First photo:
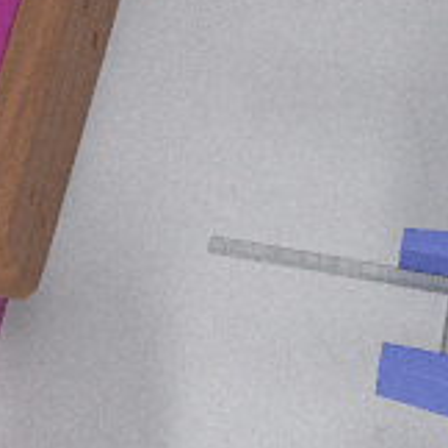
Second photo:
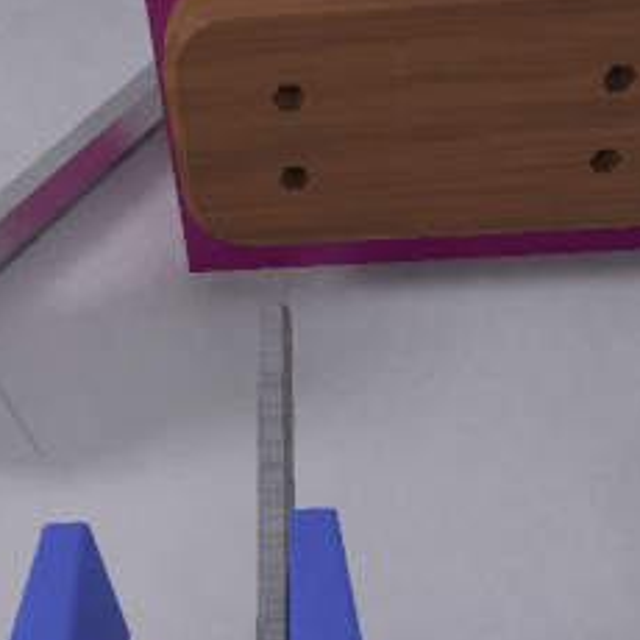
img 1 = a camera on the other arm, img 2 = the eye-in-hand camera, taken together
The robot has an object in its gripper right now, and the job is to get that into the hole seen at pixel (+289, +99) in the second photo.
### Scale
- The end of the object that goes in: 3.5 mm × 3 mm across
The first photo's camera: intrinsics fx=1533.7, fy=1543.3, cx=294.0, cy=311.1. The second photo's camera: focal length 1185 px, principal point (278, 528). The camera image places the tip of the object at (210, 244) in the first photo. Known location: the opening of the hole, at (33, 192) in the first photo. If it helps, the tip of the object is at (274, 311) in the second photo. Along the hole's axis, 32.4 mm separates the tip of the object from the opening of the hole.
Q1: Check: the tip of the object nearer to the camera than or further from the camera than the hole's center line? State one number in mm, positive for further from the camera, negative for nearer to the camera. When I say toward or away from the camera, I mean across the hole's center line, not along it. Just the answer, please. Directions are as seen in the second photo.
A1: 4.1

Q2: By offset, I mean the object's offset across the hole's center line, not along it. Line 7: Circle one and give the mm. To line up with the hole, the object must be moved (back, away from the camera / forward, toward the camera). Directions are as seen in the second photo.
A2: Forward, toward the camera, 4.1 mm

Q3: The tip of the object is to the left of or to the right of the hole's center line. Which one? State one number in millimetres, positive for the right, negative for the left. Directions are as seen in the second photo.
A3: -1.6

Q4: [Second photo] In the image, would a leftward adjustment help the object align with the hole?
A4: No
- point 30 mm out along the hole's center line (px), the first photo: (198, 222)
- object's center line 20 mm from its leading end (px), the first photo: (321, 263)
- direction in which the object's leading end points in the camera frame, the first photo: [-0.98, -0.17, 0.08]
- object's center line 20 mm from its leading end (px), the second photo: (275, 455)
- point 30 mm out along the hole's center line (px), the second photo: (290, 266)
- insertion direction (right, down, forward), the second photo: [0.00, -0.80, 0.60]
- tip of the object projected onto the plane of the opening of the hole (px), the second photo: (276, 129)
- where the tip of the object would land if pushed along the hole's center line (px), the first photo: (34, 211)

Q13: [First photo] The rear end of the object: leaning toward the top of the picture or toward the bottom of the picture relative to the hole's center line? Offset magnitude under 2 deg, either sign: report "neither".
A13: neither

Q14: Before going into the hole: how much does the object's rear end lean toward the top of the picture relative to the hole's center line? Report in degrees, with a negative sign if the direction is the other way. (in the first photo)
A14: 0
